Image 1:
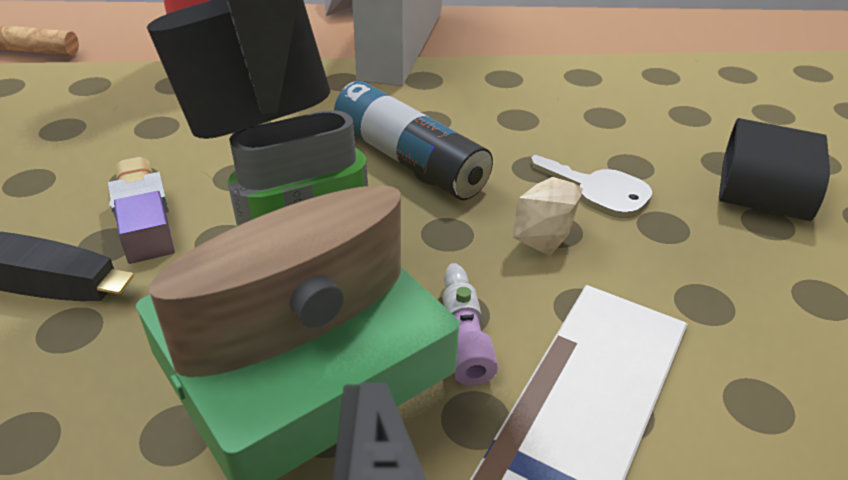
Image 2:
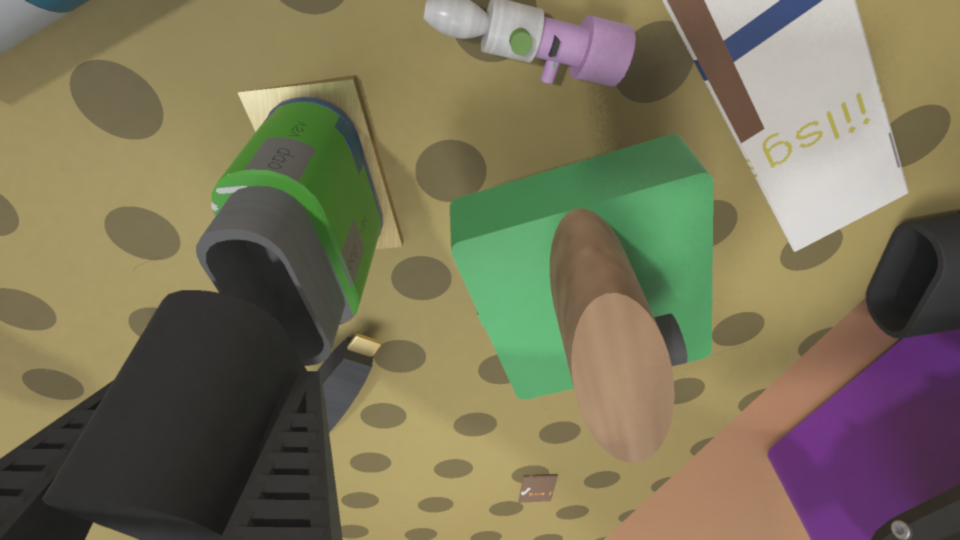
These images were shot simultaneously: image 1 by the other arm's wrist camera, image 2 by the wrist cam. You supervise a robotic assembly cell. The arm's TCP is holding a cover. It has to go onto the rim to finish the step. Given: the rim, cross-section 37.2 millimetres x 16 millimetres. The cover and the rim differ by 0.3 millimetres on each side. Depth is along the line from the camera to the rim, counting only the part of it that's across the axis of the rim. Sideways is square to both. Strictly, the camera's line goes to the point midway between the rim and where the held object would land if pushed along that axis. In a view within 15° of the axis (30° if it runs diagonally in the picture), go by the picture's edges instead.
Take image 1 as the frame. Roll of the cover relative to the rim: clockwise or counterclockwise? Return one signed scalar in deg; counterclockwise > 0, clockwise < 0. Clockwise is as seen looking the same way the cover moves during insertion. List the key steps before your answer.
Across its leading end, its midline runs from (192, 133) to (329, 89)
Matched to the rim, that would run from (193, 136) to (326, 86)
So it's rolled about 8° clockwise
=> -8

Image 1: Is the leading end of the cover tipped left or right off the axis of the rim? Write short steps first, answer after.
Leading end at (262, 110)
30 mm back along its center line: (225, 9)
If it were straight, that would be at (244, 8)
The difference has a component of 19.1 px left
At about 3.78 px/mm, that's 19.1 / 3.78 = 5.1 mm
Its back end leans asin(5.1 / 30) = 10° that way, so its leading end points right
=> Right

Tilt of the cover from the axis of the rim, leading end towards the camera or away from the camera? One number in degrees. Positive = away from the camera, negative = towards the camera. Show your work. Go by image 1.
Leading end at (262, 110)
30 mm back along its center line: (225, 9)
If it were straight, that would be at (244, 8)
The difference has a component of 1.8 px away from the camera
At about 1.05 px/mm, that's 1.8 / 1.05 = 1.7 mm
Its back end leans asin(1.7 / 30) = 3° that way, so its leading end points towards the camera
=> -3

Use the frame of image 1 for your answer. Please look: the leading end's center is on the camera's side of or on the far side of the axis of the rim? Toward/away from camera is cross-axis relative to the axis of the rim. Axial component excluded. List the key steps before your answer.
Image 1: leading end at (262, 110), rim at (292, 129)
Image 2: leading end at (249, 353), rim at (269, 306)
Let g be the gap along the axis, d the offset away from image 1's camera, and s the offset to the right in image 1
s ≈ -7.8 mm
In image 1 it looks 6.4 mm out along the axis: 0.91 g + 0.42 d + 0.01 s = 6.4
In image 2 it looks 0.3 mm across the axis (right is positive): -0.91 d - 0.42 s = 0.3
Solving: g = 5.6 mm, d = 3.3 mm
=> Far side
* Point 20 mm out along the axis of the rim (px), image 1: (282, 64)
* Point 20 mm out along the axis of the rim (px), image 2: (227, 397)
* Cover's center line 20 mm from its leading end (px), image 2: (202, 459)
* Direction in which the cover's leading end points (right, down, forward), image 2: [0.10, -0.78, 0.62]
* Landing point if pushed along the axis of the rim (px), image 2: (259, 331)
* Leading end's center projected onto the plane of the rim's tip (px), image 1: (265, 128)

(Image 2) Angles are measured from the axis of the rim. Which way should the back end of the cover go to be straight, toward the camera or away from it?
Toward the camera, by 10°.

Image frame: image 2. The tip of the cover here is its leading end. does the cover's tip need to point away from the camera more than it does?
yes
